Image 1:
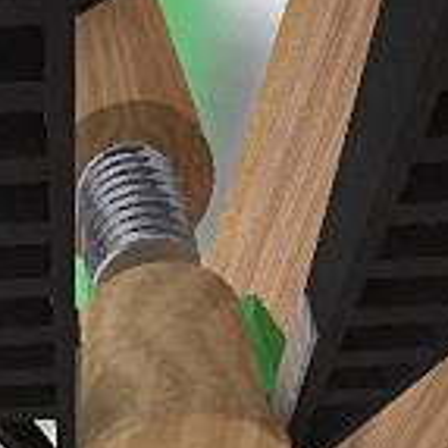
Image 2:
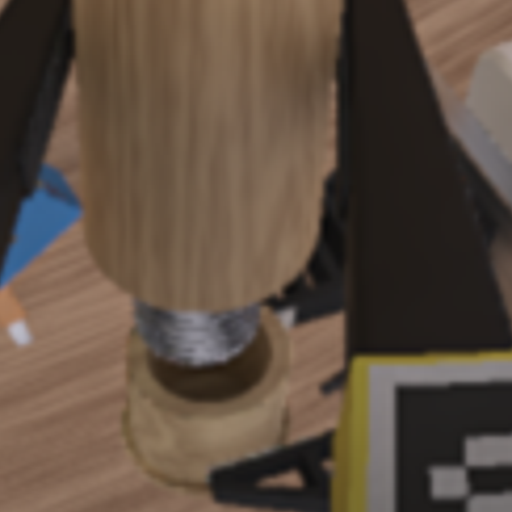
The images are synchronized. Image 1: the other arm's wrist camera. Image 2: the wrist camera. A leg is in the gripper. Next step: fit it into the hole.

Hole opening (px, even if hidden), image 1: [156, 336]
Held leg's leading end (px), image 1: [147, 291]
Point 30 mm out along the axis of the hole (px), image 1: [133, 195]
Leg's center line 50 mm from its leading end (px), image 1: [108, 91]
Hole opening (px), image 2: [208, 351]
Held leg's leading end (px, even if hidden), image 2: [196, 315]
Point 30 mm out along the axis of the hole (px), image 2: [212, 229]
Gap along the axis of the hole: 11.1 mm
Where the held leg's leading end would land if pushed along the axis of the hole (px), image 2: [195, 354]
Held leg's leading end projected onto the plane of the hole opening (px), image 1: [156, 347]
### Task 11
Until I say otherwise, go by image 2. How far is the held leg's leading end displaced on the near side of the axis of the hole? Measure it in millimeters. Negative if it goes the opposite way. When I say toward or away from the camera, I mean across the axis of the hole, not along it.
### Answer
+0.5
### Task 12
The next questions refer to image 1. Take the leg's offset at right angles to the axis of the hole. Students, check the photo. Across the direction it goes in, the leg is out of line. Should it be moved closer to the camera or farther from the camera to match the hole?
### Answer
Closer
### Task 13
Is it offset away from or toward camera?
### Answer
Away
